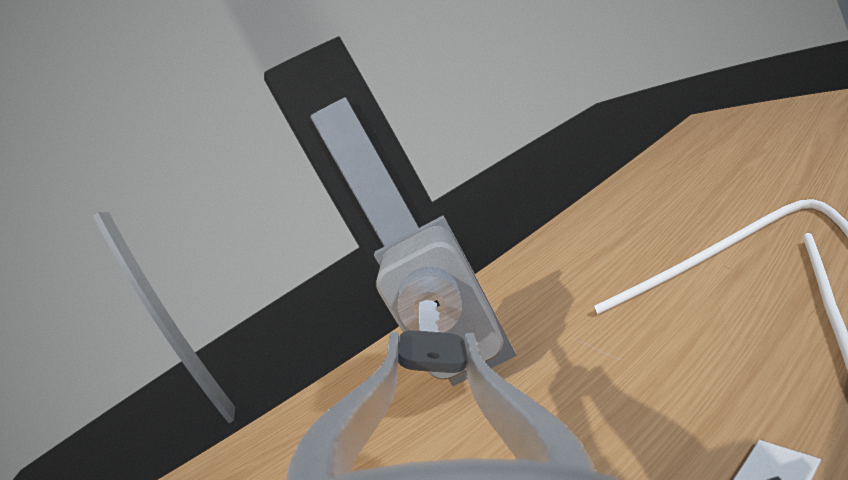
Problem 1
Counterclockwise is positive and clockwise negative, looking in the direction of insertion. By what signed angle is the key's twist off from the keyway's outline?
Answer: -34°

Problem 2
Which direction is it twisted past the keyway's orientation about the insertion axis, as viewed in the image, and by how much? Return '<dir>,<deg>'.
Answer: clockwise,34

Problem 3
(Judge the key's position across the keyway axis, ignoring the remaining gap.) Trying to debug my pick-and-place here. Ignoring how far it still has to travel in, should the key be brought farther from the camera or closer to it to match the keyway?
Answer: Farther

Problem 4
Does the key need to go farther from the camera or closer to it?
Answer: Farther from the camera, by 4.5 mm.
